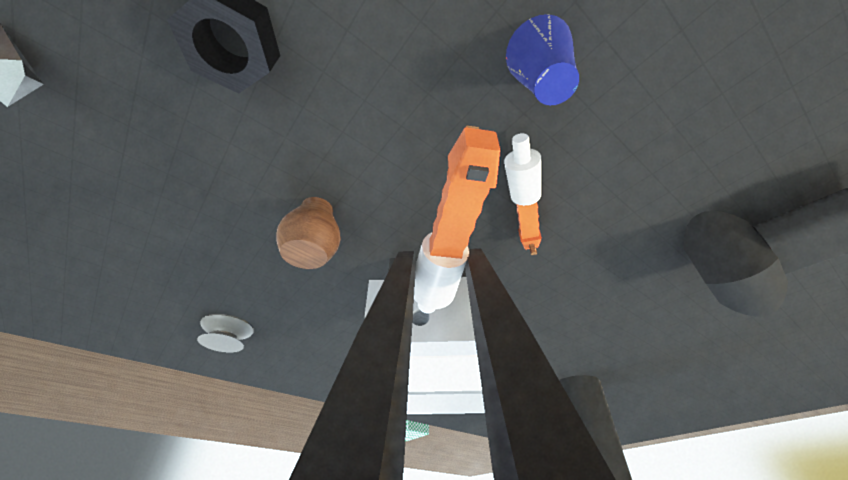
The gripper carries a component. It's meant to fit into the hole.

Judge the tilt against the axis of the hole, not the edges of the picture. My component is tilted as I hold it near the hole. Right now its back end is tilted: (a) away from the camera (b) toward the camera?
b
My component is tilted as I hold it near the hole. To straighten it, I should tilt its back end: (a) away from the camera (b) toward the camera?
a
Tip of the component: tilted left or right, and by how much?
Left by 12°
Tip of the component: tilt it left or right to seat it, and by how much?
Right by 12°
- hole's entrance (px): (420, 317)
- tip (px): (426, 305)
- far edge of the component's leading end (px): (426, 297)
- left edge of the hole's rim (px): (410, 318)
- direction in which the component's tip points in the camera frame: [-0.16, 0.64, 0.75]
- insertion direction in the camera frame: [0.06, 0.66, 0.75]
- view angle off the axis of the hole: 29°
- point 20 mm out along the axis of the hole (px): (416, 293)
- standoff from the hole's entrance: 10.4 mm
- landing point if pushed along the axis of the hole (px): (428, 316)
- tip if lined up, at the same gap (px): (418, 305)
